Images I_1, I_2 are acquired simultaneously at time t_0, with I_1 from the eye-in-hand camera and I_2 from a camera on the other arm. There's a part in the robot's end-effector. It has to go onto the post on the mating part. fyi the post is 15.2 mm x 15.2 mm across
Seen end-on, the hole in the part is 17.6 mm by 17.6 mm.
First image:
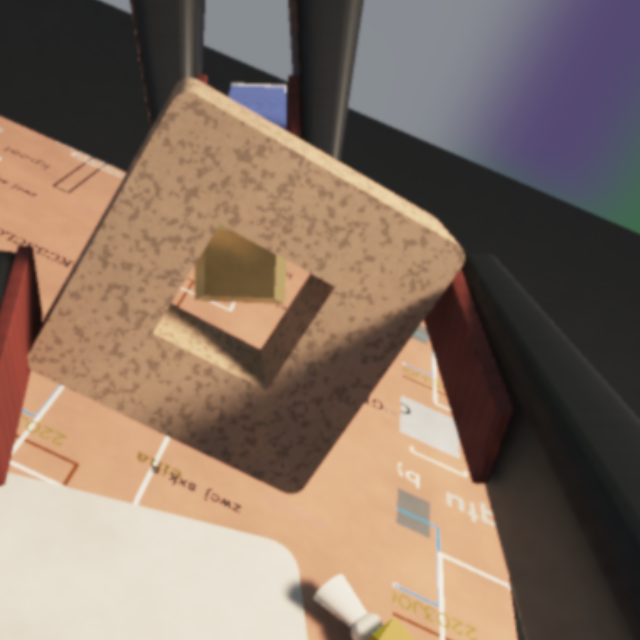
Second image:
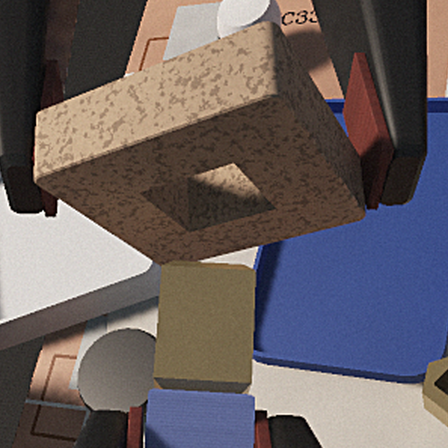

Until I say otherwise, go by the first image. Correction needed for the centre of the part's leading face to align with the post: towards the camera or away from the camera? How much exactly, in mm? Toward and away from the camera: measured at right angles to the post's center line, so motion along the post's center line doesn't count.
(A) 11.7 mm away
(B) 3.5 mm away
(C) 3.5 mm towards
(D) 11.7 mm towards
B

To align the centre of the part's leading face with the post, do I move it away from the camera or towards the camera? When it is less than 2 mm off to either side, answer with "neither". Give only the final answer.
away

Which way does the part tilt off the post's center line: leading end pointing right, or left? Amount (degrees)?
left, 5°

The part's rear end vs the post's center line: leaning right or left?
right

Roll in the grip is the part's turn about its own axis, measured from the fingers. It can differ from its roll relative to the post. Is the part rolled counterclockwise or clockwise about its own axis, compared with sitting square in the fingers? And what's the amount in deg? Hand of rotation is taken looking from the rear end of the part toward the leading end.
clockwise, 29°

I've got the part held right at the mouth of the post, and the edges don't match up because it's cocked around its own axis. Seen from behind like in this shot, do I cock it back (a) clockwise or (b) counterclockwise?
b

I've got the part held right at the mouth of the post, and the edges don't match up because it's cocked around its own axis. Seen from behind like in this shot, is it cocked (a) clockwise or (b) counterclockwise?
a
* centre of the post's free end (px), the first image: (240, 264)
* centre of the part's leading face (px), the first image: (240, 275)
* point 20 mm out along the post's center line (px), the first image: (233, 318)
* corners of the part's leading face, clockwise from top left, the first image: (183, 71), (445, 223), (288, 449), (39, 326)
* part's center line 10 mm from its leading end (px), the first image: (243, 303)
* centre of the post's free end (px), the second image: (207, 276)
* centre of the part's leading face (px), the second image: (209, 201)
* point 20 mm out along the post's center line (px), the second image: (213, 174)
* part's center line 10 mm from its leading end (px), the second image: (207, 150)
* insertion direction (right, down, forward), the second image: [-0.06, 0.95, -0.30]
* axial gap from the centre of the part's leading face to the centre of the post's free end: 12.7 mm
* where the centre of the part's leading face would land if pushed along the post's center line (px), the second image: (205, 268)
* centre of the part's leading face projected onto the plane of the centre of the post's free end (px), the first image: (243, 244)
